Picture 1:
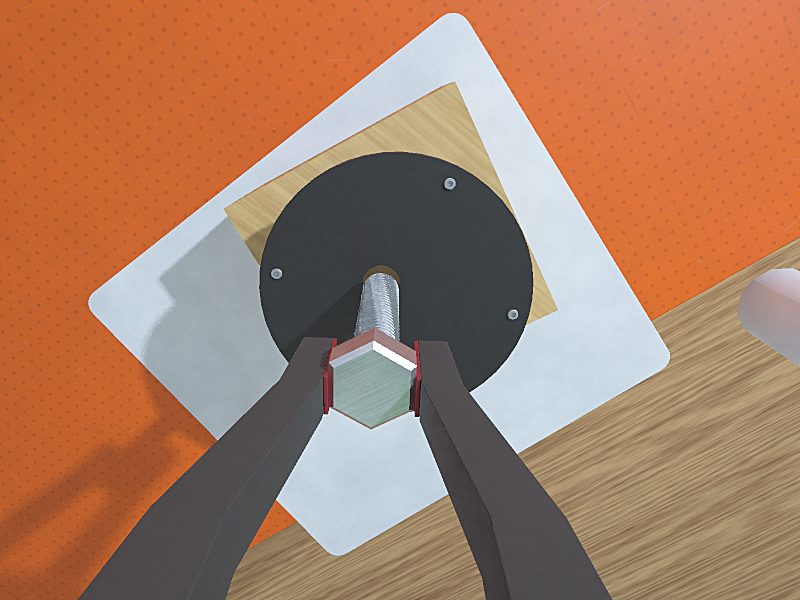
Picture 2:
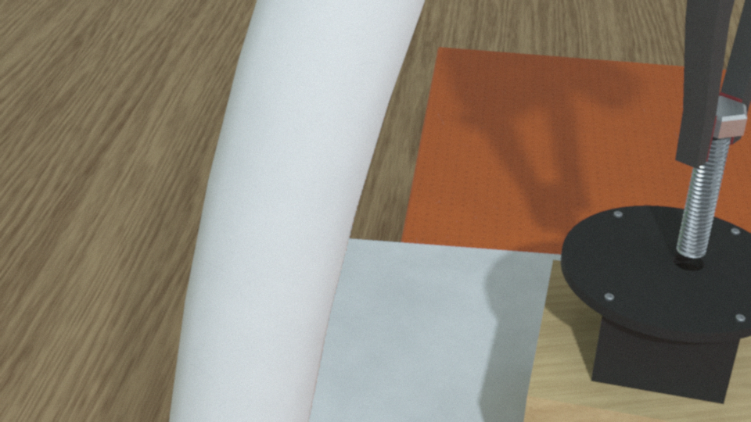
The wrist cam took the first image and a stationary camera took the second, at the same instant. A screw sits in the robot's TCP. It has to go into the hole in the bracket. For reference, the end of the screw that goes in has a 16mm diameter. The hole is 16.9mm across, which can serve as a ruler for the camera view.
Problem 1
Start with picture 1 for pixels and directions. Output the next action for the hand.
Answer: It's lined up and straight, so guide it straight in.
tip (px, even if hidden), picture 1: (380, 289)
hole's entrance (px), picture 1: (381, 283)
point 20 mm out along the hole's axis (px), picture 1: (380, 298)
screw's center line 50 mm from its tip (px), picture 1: (376, 335)
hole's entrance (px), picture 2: (688, 262)
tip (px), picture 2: (690, 250)
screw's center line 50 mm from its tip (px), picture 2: (707, 171)
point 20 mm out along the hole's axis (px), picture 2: (695, 231)
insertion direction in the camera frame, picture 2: [-0.03, 0.85, 0.53]
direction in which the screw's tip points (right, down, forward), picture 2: [-0.03, 0.85, 0.52]
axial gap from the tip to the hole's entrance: 7.5 mm
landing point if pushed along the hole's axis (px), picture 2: (688, 262)
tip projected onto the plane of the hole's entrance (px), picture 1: (381, 284)
